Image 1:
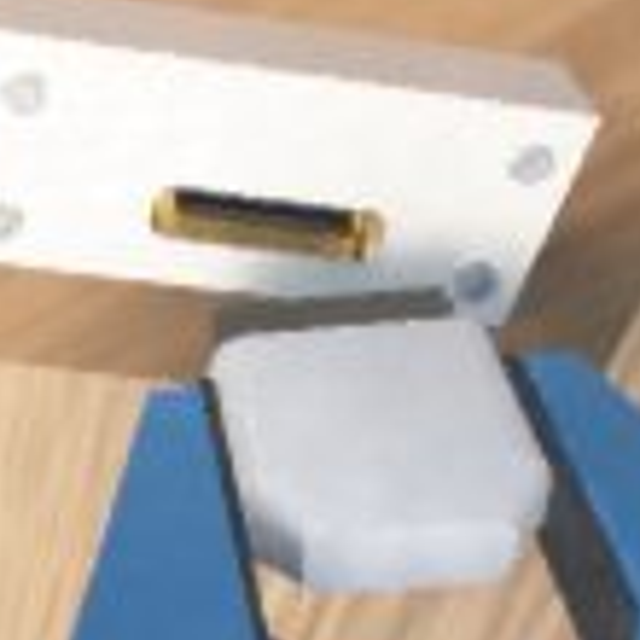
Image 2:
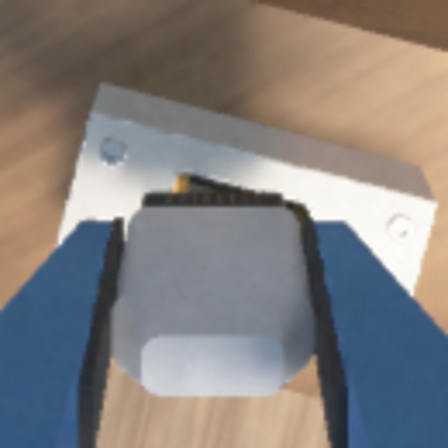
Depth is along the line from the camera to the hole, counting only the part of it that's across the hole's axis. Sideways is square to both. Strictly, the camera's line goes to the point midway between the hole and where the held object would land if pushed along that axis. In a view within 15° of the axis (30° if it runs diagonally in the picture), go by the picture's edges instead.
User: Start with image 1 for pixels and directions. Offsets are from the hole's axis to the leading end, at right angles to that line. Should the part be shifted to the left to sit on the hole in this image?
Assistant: Yes
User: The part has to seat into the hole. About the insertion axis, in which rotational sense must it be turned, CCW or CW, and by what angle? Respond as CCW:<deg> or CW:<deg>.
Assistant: CW:15
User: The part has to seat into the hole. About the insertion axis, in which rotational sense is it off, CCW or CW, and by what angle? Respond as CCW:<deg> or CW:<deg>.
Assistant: CCW:15
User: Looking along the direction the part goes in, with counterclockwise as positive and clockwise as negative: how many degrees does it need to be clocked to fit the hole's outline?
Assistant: -15°
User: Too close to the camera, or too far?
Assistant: Too far.
